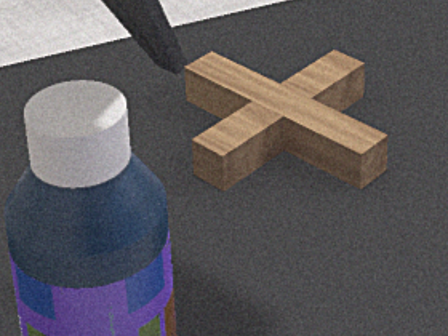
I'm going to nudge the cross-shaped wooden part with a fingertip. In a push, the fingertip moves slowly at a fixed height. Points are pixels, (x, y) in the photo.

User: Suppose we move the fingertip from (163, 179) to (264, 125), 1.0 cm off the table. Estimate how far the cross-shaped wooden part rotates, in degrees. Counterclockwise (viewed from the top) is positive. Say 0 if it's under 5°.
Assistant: 0
